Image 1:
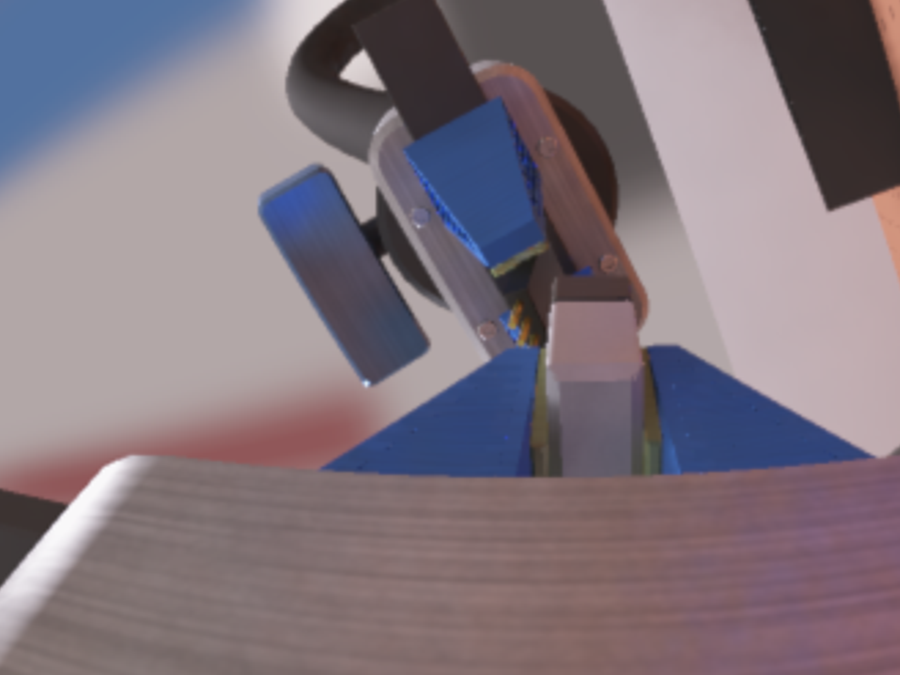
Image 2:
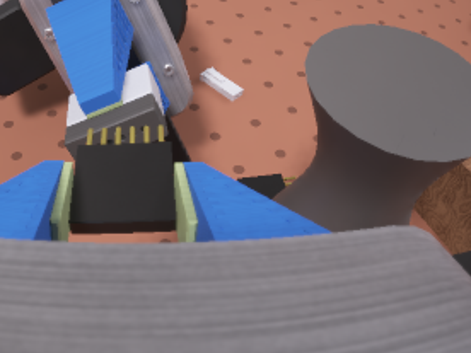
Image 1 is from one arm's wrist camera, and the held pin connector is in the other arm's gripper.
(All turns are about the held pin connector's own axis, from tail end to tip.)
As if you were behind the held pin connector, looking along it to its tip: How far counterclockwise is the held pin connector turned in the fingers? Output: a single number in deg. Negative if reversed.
+5
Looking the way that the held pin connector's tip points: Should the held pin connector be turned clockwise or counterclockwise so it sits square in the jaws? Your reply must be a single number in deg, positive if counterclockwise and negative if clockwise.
-5
